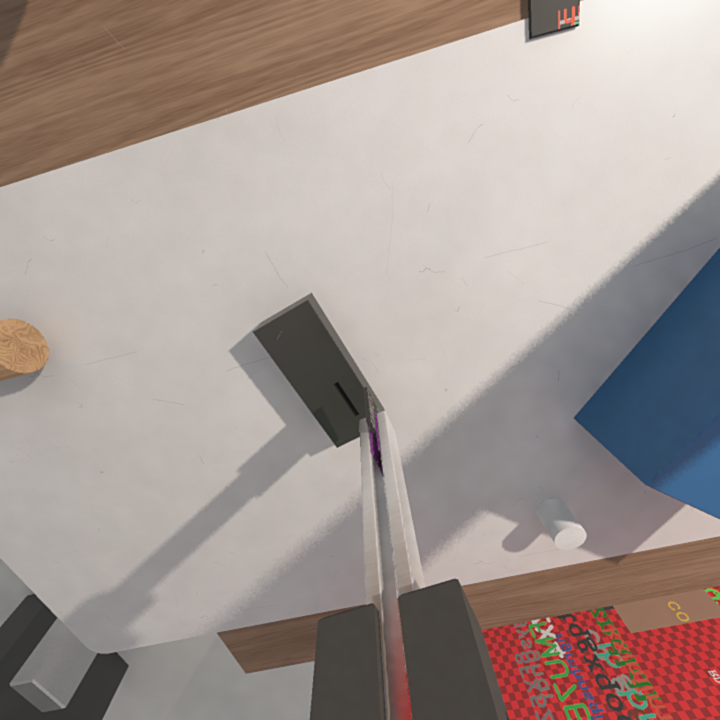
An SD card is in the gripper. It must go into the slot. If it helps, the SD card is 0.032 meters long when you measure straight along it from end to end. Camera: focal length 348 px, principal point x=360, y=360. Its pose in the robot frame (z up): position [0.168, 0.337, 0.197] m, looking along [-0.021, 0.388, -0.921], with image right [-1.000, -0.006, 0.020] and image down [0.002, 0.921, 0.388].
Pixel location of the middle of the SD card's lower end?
x=374, y=406
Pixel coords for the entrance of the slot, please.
x=346, y=399
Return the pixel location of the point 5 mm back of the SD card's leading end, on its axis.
x=374, y=411
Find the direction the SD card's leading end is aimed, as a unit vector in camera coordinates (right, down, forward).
[-0.03, -0.38, 0.92]
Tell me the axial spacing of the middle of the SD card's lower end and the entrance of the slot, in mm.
22.9
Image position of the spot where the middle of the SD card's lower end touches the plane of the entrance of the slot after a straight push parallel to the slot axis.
x=371, y=385
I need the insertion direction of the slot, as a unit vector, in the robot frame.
[0.00, 0.00, -1.00]
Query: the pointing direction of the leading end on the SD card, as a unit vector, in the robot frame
[0.01, 0.01, -1.00]
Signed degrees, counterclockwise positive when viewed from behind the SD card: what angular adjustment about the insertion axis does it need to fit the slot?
+6
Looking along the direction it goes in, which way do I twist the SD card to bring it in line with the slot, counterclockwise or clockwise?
Twist it 6° counterclockwise.
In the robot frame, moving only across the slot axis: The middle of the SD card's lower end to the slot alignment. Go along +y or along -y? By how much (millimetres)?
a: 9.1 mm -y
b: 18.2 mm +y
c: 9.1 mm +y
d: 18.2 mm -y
c
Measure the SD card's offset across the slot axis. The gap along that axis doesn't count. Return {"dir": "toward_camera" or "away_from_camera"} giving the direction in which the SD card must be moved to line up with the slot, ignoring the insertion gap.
{"dir": "away_from_camera"}
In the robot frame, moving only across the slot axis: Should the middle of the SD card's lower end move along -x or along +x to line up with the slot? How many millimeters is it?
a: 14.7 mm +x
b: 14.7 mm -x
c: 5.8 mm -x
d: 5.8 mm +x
a
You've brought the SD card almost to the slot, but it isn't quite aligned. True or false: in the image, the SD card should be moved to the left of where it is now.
True
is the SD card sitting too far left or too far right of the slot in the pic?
too far right
